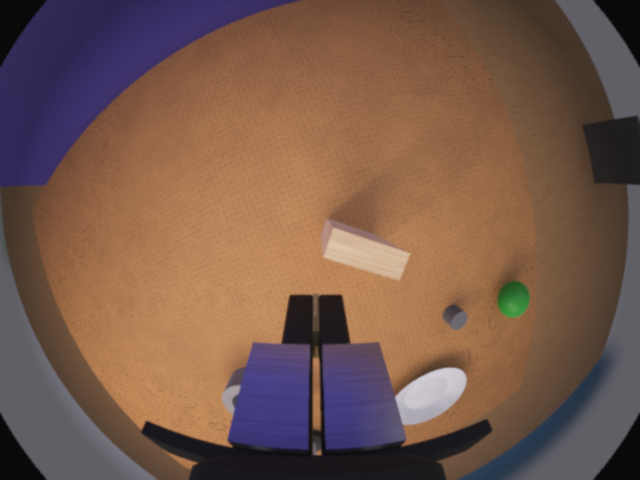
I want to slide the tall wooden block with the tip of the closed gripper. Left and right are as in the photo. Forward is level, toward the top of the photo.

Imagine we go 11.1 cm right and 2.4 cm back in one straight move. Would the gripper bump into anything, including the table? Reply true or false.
false
